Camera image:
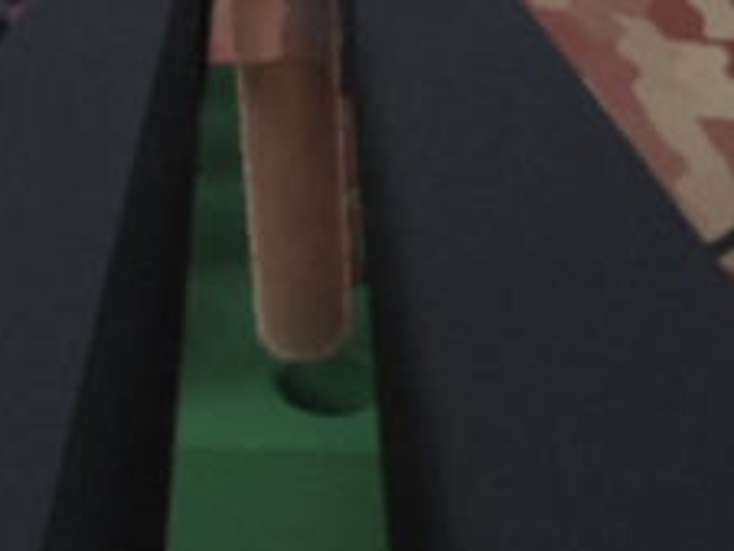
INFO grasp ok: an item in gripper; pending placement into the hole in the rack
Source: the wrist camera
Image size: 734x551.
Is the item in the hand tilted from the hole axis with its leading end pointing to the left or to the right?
Right
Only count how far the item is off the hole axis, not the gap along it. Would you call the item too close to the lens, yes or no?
Yes
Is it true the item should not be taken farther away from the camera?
No
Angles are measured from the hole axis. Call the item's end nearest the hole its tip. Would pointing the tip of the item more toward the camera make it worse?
No
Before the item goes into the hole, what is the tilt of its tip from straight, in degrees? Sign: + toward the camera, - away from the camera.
-8.4°
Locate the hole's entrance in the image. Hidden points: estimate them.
[328, 379]
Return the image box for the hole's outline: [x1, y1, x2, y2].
[277, 347, 379, 412]
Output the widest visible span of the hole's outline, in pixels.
103
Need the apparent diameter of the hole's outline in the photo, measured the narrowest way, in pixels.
65
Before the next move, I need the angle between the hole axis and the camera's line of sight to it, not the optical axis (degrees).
53.8
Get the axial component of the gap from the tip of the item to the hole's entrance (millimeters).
7.1
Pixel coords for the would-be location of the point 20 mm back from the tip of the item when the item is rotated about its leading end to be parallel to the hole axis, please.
[311, 179]
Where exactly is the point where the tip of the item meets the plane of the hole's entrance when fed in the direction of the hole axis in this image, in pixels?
[302, 383]
